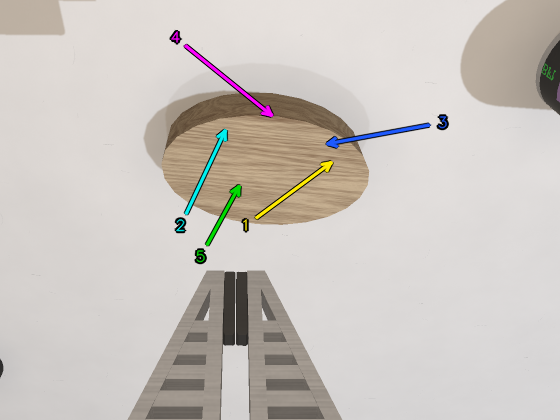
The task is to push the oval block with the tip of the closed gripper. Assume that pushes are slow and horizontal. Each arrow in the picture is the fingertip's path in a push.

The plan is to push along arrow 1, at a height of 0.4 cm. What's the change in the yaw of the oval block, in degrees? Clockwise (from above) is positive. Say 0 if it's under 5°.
-32
